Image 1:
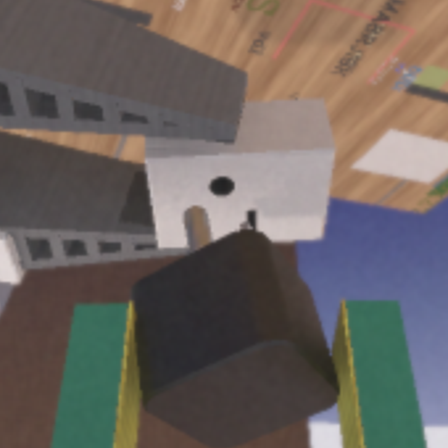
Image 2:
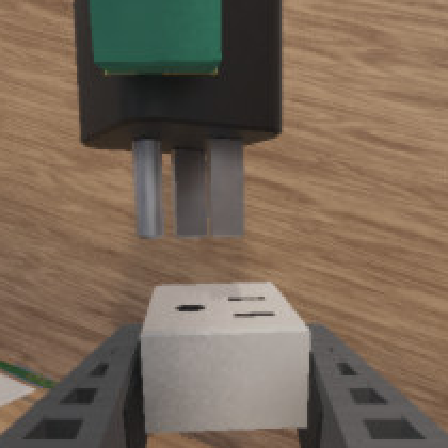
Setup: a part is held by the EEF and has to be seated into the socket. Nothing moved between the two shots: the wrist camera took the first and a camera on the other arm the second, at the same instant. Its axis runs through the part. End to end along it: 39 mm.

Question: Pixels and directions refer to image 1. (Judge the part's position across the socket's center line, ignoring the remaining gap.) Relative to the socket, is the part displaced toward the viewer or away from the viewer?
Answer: Toward the viewer
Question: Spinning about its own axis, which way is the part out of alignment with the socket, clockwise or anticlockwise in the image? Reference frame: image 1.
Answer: It's out anticlockwise.
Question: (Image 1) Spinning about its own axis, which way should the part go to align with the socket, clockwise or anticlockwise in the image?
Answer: It should go clockwise.
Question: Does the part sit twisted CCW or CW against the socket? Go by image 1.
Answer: It sits twisted 28° CCW.
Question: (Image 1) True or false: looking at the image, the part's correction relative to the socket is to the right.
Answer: True
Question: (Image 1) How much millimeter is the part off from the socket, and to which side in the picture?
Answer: 3 mm to the left
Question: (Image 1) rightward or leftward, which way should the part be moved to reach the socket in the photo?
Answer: rightward
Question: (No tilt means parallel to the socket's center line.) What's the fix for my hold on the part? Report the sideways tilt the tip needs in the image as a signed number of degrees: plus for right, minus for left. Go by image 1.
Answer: 6°
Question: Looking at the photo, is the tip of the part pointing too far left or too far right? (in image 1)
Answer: It's pointing too far left.
